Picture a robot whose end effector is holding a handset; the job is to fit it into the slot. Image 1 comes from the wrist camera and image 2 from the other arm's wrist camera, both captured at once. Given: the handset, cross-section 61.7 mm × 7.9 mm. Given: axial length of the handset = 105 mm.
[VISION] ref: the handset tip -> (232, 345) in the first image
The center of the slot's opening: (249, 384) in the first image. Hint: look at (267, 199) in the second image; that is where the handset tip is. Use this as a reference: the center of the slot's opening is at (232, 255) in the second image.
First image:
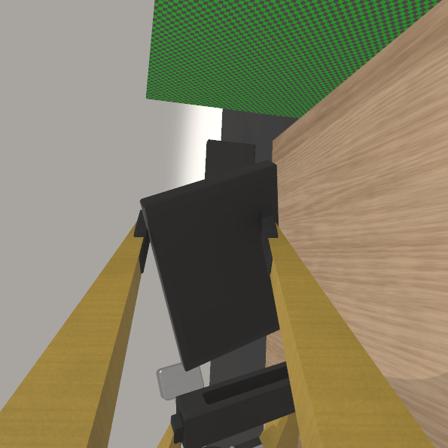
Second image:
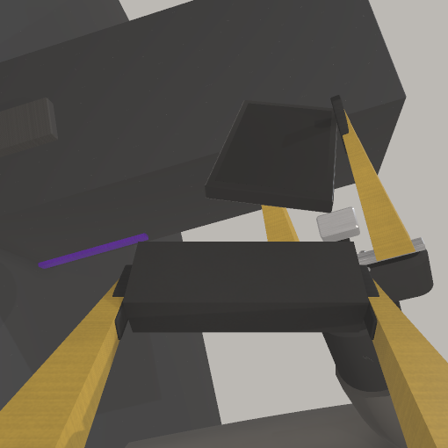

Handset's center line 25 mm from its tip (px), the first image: (228, 314)
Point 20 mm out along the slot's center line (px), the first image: (251, 361)
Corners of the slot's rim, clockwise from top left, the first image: (201, 393), (287, 365), (295, 375), (207, 405)
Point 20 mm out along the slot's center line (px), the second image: (233, 223)
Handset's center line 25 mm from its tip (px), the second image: (274, 172)
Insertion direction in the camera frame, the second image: [0.00, 0.72, -0.69]
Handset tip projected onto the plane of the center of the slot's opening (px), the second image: (270, 262)
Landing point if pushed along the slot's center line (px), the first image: (230, 396)

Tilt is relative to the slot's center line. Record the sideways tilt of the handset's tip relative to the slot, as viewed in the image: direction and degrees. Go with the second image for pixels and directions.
Left, 10°

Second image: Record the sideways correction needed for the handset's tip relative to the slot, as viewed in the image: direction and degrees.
Right, 10°

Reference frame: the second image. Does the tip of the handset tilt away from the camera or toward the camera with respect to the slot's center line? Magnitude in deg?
4° toward

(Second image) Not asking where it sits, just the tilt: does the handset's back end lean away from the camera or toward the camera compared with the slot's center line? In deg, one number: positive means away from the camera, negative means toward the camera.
4

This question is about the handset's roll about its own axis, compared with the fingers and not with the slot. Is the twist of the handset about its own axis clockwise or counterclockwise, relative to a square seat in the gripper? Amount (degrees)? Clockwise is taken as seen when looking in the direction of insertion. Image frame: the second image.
24° counterclockwise

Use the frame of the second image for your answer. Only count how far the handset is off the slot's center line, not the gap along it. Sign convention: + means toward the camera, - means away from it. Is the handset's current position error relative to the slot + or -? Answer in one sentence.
The error is -.

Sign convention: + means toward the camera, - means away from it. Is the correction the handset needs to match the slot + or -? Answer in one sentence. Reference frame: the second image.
The correction is +.

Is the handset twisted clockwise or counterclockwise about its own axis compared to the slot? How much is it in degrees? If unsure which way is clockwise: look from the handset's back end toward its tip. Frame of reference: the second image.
1° counterclockwise

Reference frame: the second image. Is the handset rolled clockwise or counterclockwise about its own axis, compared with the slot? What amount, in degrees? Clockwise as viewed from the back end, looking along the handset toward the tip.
1° counterclockwise

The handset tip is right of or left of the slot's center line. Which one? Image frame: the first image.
Left

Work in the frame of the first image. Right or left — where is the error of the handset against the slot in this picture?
Left
